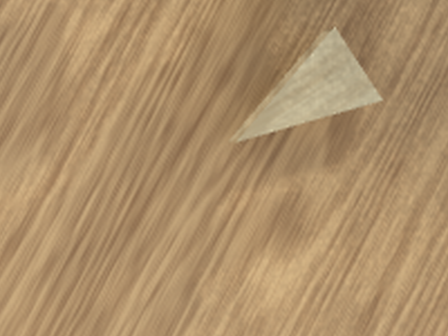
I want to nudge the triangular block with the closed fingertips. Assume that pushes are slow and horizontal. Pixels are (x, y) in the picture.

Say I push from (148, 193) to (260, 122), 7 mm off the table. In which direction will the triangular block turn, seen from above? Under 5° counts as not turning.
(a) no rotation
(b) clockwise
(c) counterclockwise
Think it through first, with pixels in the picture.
In the picture, it goes mostly right.
The center of mass is at (311, 91).
The push's line passes through the center of mass.
Pushing right, through the center of mass, slides it with almost no turn.
Answer: a
